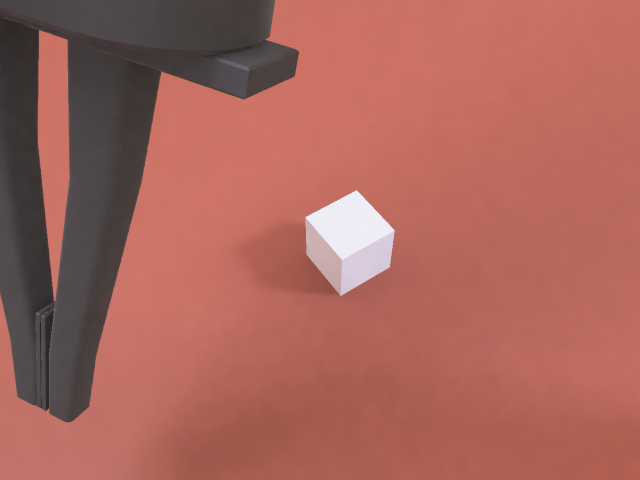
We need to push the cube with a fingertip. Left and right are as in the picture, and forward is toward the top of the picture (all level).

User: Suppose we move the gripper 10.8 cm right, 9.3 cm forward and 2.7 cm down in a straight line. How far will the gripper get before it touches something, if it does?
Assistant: All the way
